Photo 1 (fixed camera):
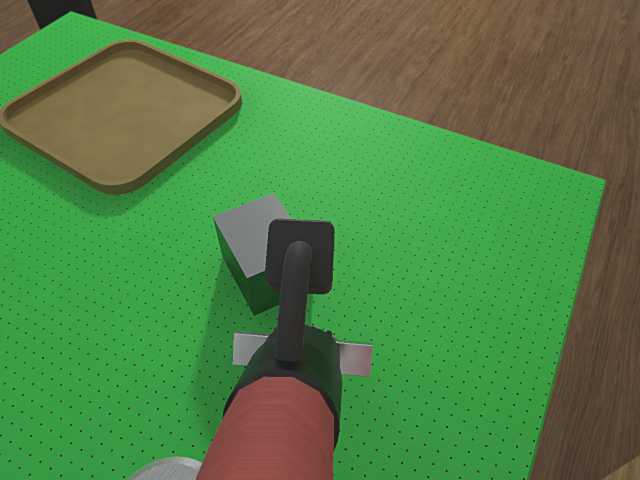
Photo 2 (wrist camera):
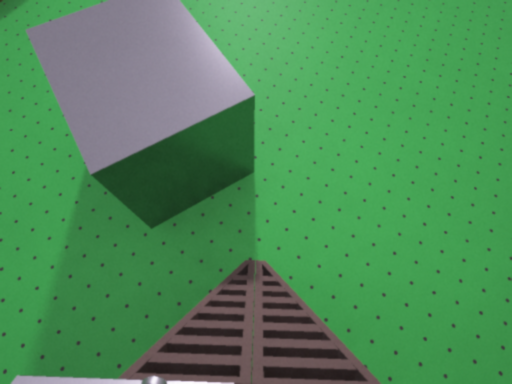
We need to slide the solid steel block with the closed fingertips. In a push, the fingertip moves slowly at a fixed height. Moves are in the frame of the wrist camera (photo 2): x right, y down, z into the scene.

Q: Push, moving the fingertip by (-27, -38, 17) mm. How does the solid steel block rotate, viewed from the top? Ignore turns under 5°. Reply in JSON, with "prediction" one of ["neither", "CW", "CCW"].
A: {"prediction": "neither"}
